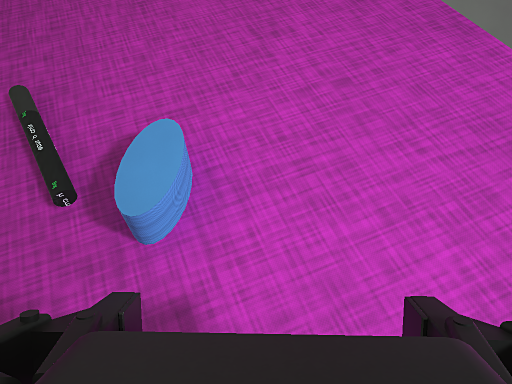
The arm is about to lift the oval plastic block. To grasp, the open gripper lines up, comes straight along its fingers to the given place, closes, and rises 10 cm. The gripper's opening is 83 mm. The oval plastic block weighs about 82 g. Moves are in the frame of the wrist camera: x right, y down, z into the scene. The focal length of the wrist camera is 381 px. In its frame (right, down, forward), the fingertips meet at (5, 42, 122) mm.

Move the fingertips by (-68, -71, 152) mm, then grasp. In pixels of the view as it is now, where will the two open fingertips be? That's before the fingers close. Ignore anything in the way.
(110, 150) and (225, 150)

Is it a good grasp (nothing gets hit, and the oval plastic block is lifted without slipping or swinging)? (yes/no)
yes

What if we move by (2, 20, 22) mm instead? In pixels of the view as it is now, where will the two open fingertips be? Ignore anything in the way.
(164, 353) and (385, 357)

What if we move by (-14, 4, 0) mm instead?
(99, 332) and (358, 337)
